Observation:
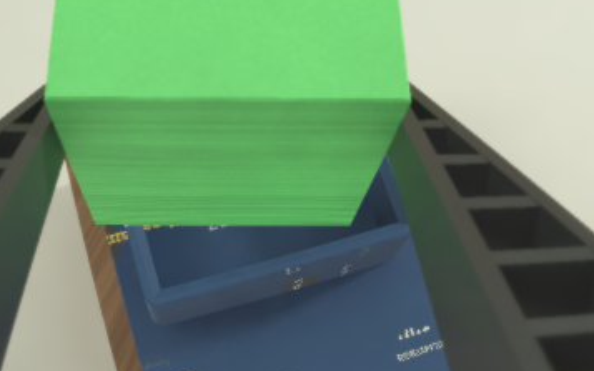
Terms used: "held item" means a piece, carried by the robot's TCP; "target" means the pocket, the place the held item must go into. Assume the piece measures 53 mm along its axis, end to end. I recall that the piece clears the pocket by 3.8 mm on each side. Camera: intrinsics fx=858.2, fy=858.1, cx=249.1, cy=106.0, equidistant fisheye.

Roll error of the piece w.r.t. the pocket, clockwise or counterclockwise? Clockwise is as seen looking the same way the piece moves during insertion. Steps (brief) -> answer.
Across its lower end, its midline runs from (99, 167) to (346, 168)
Matched to the pocket, that would run from (102, 199) to (339, 137)
So it's rolled about 16° clockwise
Answer: clockwise

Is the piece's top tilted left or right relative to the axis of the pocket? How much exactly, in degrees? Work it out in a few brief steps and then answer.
Lower end at (222, 168)
50 mm back along its center line: (227, 32)
If it were straight, that would be at (227, 32)
The difference has a component of 0.0 px right
At about 7.58 px/mm, that's 0.0 / 7.58 = 0.0 mm
Its top leans asin(0.0 / 50) = 0° that way
Answer: 0°

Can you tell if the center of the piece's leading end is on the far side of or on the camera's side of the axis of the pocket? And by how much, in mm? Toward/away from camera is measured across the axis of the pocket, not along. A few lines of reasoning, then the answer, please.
Lower end at (222, 168), pocket at (262, 189)
Gap along the axis ≈ 26.8 mm
Pushed straight in, it lands at (221, 212)
Its miss has a component of 27.7 px towards the camera
Scale that way ≈ 4.4 px/mm
Offset = 27.7 / 4.4 = 6.3 mm
Answer: camera's side, 6.3 mm
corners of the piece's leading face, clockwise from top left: (102, 112), (342, 113), (349, 225), (96, 225)
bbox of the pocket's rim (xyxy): [125, 98, 400, 287]
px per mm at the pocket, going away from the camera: 4.3
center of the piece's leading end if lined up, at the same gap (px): (270, 141)
